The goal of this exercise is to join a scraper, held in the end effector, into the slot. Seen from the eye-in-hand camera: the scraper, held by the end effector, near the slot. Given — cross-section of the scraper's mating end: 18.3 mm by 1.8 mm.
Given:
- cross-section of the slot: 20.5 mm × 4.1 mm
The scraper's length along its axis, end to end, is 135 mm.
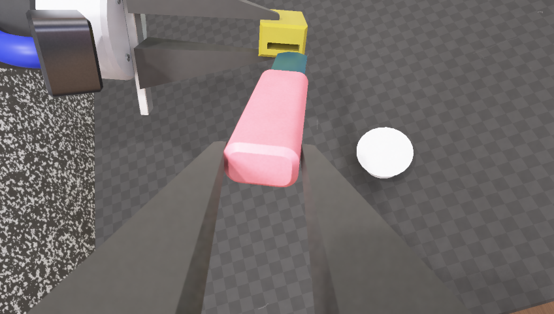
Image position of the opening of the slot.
(283, 46)
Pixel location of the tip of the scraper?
(293, 52)
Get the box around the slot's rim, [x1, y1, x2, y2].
[267, 42, 299, 51]
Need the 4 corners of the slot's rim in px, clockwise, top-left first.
(267, 42), (299, 44), (299, 51), (267, 48)
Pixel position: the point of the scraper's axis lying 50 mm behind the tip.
(286, 77)
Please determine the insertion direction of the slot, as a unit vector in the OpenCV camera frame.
[-0.02, -0.55, 0.84]
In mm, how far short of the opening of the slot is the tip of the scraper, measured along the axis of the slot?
0.6 mm
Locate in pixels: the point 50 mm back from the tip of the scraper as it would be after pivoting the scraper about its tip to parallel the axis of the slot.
(298, 80)
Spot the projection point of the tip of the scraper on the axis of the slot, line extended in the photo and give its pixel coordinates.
(283, 47)
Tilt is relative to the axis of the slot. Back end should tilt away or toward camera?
away
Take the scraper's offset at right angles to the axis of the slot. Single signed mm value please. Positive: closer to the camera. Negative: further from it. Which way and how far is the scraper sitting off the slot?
-4.7
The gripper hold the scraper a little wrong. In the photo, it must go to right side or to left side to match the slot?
Left side
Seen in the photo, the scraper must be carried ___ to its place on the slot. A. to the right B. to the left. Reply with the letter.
B
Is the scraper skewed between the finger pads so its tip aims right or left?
right
